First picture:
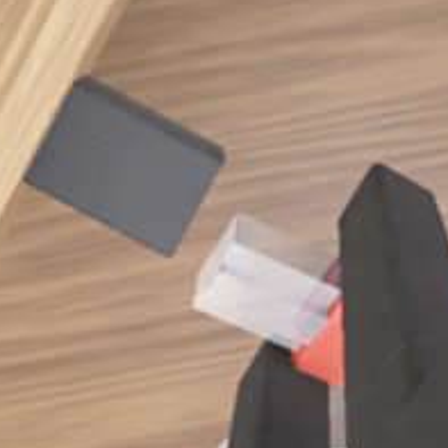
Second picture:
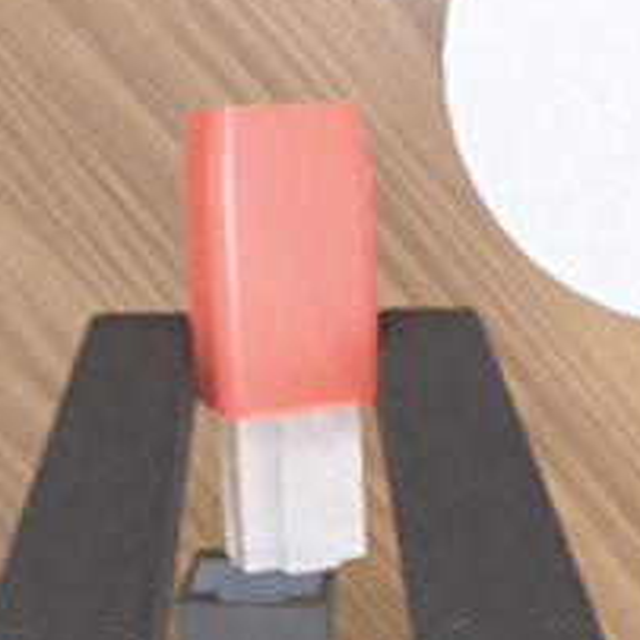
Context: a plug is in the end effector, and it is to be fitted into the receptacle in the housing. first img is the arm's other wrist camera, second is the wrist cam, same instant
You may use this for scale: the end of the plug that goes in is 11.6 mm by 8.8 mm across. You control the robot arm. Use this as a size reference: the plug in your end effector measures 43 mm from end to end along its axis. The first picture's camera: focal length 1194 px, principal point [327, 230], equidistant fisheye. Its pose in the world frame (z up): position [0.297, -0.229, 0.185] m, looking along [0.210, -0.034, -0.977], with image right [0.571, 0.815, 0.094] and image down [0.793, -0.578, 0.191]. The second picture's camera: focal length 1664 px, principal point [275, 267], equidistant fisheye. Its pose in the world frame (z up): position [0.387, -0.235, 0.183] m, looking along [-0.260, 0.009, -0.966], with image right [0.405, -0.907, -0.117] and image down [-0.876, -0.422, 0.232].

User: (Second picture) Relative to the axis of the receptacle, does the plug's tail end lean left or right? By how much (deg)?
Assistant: 1.4° left
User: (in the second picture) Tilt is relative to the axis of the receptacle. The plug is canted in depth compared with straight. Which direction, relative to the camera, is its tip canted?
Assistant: Toward the camera
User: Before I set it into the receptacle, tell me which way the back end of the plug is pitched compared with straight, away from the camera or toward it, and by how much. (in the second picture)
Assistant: Away from the camera by 7.5°
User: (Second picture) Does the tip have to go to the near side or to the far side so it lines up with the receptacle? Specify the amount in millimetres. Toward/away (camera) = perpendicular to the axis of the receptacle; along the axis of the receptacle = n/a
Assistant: 6.6 mm to the far side
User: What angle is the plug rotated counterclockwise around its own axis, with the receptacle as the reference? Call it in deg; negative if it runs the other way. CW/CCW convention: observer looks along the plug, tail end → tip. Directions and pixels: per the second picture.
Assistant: 24.3
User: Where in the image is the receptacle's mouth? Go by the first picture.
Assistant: [198, 201]
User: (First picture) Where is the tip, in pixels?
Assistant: [215, 259]
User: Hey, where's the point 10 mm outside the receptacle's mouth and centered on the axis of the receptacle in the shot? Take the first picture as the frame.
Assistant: [265, 237]
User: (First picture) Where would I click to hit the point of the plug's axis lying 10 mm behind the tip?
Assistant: [285, 290]
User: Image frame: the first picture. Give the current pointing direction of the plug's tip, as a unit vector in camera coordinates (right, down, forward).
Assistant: [-0.87, -0.40, -0.29]
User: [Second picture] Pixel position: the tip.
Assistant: [295, 556]
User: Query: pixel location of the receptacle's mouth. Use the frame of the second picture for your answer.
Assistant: [257, 576]
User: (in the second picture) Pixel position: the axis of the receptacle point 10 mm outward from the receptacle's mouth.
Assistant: [254, 483]
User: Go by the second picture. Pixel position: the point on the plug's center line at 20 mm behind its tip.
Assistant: [284, 348]
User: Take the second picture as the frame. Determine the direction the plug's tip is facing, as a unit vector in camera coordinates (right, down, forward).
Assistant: [0.05, 0.99, 0.10]
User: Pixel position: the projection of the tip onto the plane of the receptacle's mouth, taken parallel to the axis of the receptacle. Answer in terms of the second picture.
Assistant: [296, 603]
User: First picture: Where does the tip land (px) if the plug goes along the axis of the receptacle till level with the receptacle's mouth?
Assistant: [180, 241]
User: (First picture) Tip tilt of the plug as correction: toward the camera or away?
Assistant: As correction, the tip should be tilted 6.7° away from the camera.
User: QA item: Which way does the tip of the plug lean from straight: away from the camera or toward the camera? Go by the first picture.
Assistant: The tip leans 6.7° toward the camera.
